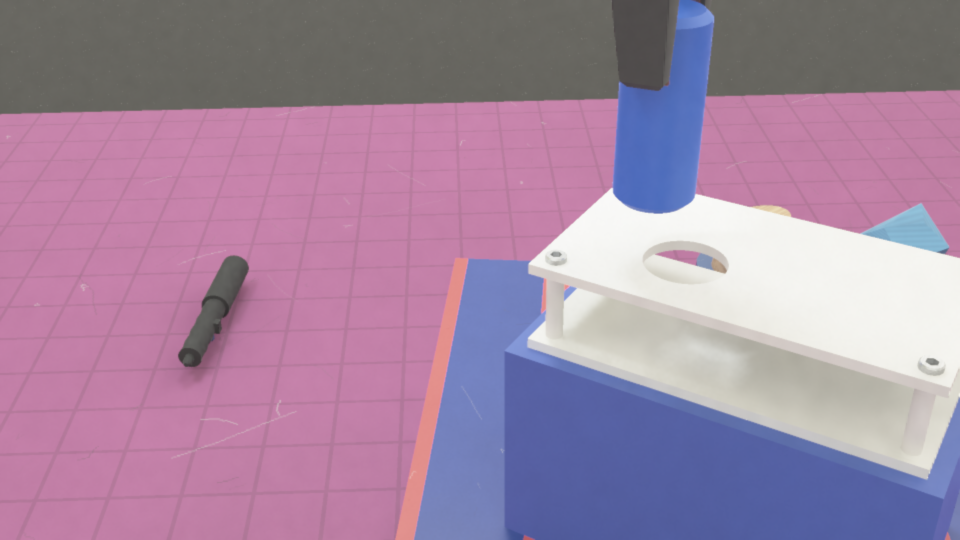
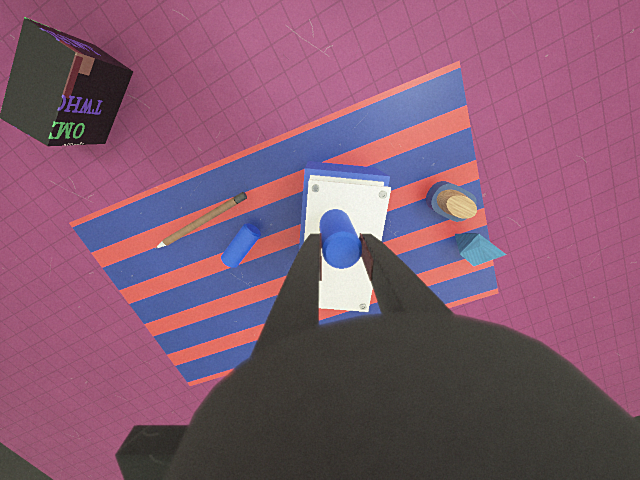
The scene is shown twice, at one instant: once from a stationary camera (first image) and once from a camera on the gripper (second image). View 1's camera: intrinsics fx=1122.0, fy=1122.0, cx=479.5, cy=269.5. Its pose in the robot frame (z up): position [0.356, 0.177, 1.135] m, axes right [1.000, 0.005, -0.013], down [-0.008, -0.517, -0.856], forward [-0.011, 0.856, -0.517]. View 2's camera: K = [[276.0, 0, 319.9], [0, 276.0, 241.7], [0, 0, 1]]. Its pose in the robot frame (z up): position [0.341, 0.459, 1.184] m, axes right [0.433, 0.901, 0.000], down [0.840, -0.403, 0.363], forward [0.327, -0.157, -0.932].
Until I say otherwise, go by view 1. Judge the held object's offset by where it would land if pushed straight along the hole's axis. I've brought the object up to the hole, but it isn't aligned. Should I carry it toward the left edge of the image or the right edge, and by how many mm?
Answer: The right edge, 10.0 mm
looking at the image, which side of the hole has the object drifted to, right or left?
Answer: left
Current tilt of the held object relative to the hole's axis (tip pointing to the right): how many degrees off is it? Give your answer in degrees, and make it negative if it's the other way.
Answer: -0.5
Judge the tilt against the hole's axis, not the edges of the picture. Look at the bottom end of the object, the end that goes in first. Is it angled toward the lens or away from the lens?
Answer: toward
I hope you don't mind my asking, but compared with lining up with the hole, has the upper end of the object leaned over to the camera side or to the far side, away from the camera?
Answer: Far side
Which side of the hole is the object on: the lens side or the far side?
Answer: the far side
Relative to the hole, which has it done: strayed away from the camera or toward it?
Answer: away
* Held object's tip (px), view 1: [653, 198]
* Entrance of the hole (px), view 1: [685, 261]
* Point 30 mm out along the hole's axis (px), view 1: [694, 161]
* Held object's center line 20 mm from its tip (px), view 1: [659, 129]
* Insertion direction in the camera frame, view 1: [0.01, 0.86, 0.52]
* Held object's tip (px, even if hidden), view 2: [334, 223]
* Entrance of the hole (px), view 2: [333, 229]
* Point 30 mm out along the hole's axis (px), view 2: [335, 243]
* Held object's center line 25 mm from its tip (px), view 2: [338, 235]
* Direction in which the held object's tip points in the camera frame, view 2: [-0.03, -0.36, 0.93]
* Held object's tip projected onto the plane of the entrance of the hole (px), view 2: [333, 216]
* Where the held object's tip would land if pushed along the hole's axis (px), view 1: [648, 253]
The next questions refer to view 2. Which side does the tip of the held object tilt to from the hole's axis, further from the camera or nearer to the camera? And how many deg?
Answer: 0.3° nearer
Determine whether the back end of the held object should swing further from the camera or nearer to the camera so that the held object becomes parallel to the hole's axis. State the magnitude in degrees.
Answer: 0.3° nearer
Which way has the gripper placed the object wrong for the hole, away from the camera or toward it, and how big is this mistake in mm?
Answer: Toward the camera, 10.2 mm.
